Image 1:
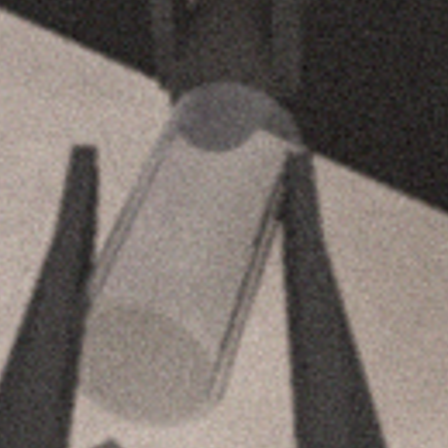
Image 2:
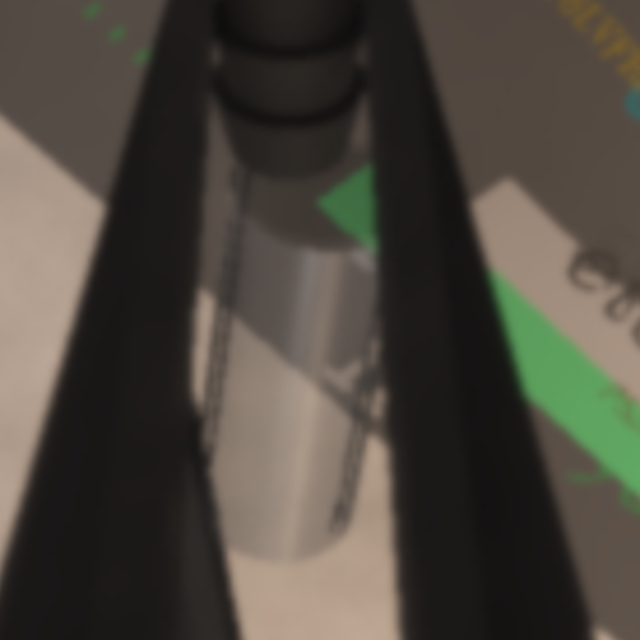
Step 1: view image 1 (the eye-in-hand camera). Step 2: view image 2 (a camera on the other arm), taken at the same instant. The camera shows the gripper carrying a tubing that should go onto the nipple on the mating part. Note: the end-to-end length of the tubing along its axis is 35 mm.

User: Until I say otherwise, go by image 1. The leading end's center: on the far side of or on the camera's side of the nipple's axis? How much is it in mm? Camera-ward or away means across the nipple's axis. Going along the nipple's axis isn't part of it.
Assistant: 0 mm
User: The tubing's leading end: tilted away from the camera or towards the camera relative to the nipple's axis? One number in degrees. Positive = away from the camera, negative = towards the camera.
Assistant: -1
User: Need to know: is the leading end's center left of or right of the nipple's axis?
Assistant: right
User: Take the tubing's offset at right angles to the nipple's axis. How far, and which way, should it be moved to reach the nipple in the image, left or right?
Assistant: 3 mm left
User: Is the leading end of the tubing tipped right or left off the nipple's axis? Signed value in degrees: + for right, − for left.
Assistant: 6
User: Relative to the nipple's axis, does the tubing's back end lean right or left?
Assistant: left
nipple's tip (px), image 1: (214, 116)
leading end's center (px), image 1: (233, 141)
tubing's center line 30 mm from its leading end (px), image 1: (157, 326)
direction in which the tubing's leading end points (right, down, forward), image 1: [0.26, -0.55, 0.79]
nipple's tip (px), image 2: (288, 141)
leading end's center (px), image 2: (321, 187)
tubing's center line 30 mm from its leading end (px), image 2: (279, 455)
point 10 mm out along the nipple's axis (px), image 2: (288, 241)
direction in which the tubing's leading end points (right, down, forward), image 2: [0.10, -0.86, -0.50]
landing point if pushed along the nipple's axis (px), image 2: (321, 141)
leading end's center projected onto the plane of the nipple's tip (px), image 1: (237, 118)
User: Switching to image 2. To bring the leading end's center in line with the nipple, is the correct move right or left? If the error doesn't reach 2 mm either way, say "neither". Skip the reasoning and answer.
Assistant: left
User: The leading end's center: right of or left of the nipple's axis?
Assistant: right
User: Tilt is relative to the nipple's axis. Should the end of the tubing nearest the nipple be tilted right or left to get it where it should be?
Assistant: left
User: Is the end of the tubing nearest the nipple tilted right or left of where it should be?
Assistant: right
